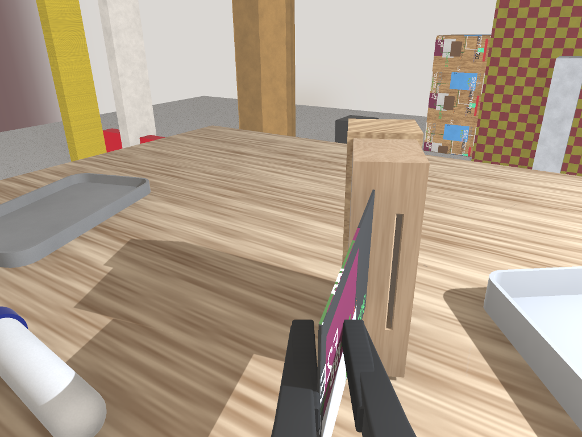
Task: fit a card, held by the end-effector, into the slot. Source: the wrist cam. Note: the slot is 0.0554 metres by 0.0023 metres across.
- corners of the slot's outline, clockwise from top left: [396, 215], [402, 215], [391, 329], [386, 328]

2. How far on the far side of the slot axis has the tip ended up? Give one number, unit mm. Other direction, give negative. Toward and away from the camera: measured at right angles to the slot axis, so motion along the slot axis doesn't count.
-14

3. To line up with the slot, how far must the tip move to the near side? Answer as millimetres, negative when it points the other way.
-14
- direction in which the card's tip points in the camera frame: [0.30, -0.39, 0.87]
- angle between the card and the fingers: 17°

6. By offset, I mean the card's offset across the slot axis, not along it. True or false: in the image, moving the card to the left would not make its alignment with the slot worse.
False
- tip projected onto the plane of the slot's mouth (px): [368, 249]
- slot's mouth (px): [393, 275]

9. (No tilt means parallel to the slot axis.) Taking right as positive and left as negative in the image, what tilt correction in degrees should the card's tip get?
-10°

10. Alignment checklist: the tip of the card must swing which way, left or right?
left
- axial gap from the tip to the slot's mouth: 2 mm
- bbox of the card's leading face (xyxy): [363, 192, 374, 303]
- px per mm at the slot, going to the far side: 2.1
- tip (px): [369, 251]

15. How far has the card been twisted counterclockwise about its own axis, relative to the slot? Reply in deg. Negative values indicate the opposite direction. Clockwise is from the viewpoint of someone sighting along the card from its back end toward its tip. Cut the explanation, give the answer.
-1
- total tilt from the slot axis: 10°
